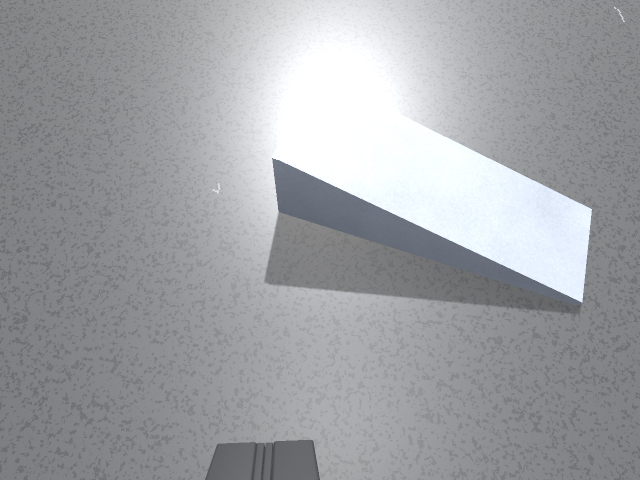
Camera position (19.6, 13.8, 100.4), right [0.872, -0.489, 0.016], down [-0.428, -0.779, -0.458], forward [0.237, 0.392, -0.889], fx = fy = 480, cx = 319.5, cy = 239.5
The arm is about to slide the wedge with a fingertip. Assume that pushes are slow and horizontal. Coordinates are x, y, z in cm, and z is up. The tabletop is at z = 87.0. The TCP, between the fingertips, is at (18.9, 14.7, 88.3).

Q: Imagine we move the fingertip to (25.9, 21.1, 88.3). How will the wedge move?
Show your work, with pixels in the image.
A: The push goes from (266, 466) to (374, 151).
In the image, it goes mostly up.
The center of mass is at (400, 184). Projected to the push's height, it's at (401, 179).
The push's line passes left of the center of mass.
Pushing up, left of the center of mass, turns it clockwise.
Answer: It slides, and turns clockwise by about 20° (seen from above).

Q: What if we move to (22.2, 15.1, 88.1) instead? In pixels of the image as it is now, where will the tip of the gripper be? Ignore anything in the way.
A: (375, 380)

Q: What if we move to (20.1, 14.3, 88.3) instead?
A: (317, 457)

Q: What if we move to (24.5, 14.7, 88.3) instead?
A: (460, 349)

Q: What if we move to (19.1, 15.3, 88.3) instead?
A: (258, 437)

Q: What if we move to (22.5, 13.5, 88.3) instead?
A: (424, 430)
